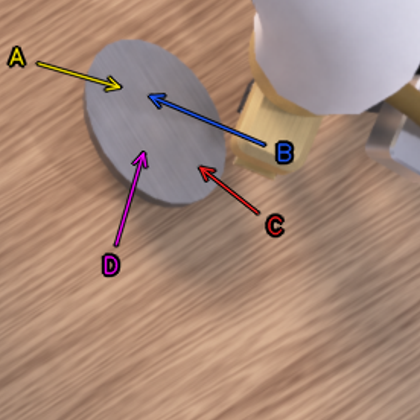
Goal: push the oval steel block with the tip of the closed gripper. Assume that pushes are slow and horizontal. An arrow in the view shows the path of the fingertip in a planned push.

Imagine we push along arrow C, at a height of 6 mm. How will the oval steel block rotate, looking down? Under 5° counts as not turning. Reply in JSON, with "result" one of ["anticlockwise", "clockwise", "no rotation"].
{"result": "no rotation"}

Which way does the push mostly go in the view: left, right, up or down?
left
